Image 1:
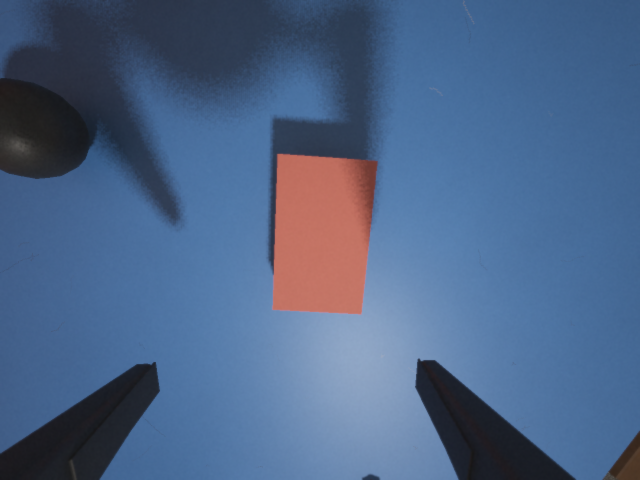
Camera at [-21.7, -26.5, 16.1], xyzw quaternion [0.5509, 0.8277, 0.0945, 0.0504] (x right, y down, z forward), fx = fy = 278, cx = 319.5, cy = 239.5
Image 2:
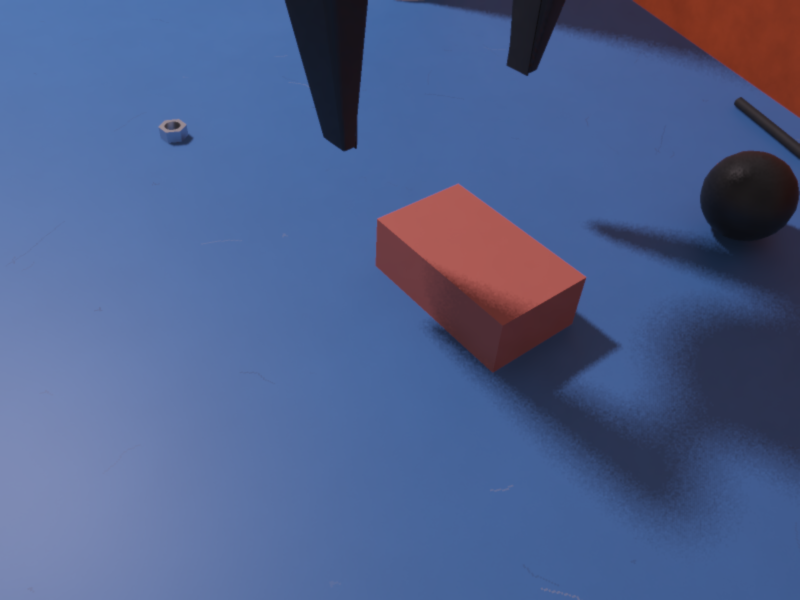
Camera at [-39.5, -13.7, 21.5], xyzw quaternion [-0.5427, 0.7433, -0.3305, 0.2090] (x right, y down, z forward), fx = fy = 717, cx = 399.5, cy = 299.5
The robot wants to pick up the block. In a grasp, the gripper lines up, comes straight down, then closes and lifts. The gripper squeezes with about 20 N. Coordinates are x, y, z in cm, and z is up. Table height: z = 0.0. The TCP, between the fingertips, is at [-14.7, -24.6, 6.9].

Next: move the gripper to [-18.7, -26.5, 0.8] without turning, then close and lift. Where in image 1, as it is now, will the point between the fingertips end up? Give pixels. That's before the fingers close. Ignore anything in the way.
[291, 230]

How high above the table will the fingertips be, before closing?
0.8 cm

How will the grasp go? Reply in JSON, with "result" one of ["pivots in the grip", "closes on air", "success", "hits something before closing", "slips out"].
{"result": "success"}

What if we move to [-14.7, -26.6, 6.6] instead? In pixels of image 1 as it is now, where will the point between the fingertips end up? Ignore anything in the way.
[238, 351]

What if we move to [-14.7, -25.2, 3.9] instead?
[281, 328]

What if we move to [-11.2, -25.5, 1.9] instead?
[257, 360]
